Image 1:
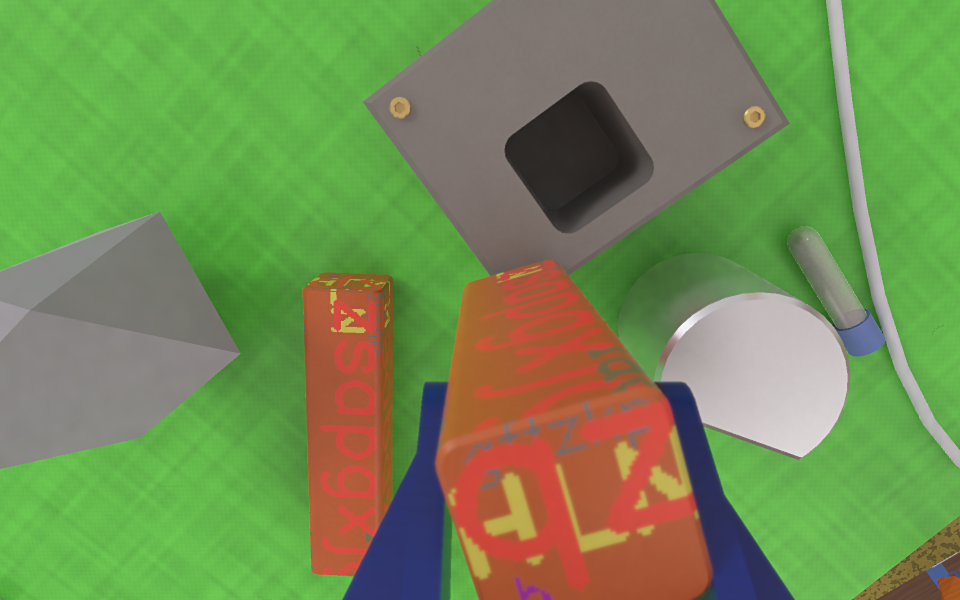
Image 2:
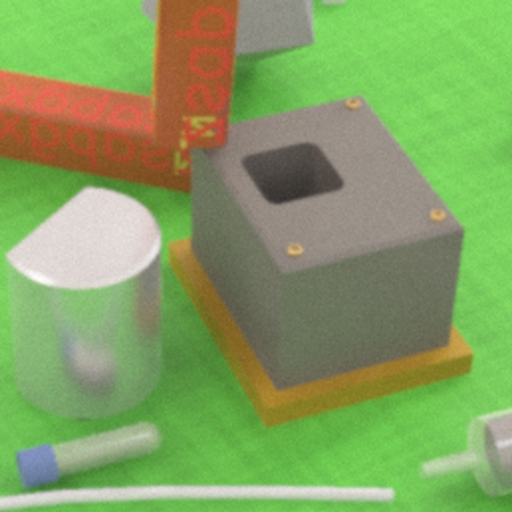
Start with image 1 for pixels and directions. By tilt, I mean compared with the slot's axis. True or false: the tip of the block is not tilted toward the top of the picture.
True
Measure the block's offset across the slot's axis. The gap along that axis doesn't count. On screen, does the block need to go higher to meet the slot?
Yes
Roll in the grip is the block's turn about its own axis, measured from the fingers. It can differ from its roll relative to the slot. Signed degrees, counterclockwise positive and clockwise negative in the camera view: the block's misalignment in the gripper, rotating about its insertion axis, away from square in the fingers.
16°
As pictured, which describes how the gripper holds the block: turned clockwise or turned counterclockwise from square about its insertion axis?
It's held turned counterclockwise from square.
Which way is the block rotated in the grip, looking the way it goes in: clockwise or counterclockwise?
counterclockwise
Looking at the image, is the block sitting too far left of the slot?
Yes
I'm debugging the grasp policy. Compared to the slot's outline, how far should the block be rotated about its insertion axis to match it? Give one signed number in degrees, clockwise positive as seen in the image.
-19°
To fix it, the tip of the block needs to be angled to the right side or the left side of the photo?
It needs to be angled to the right side.
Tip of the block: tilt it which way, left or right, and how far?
2° to the right
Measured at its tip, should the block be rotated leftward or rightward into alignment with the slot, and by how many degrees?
Rightward, 2°
